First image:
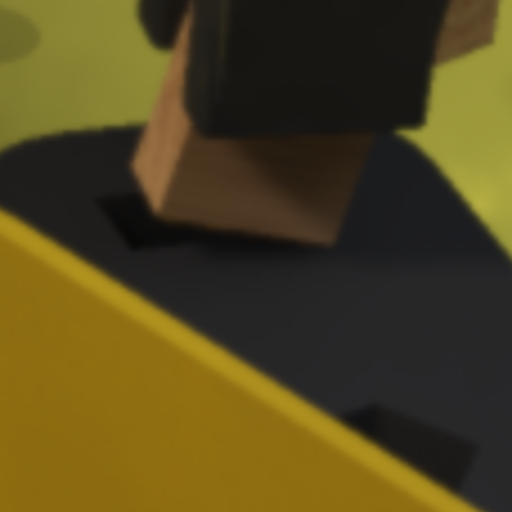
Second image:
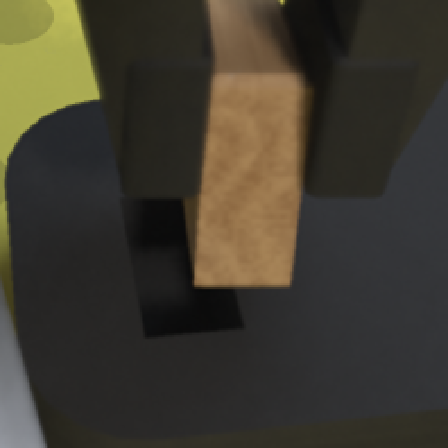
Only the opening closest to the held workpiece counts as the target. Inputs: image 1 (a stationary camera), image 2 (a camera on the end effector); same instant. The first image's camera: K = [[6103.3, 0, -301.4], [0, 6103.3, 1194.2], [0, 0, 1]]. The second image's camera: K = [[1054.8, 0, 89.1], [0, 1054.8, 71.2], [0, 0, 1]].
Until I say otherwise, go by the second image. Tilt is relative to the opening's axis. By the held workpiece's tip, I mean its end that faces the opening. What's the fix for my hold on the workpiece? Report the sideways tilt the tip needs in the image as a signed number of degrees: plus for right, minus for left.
-2°

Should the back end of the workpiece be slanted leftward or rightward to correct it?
It should be slanted rightward.

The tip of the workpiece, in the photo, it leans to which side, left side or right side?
right

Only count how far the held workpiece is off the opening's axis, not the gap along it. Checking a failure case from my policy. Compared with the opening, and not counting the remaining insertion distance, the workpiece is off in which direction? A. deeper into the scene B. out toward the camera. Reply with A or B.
A

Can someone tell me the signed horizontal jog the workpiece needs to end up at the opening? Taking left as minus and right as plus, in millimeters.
-4.9 mm

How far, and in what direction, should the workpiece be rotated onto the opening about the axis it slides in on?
7 degrees counterclockwise

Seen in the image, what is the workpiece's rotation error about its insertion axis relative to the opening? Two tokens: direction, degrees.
clockwise 7

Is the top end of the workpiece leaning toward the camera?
No
